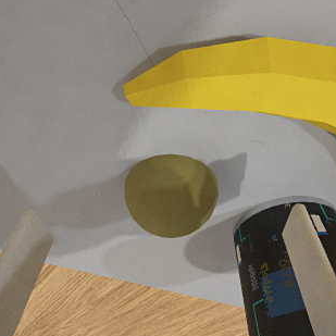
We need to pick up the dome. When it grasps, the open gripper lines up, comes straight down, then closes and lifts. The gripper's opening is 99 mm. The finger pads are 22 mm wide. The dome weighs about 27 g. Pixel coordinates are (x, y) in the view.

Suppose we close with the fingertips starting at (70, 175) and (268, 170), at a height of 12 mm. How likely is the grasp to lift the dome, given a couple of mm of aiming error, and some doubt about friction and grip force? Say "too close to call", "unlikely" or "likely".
unlikely
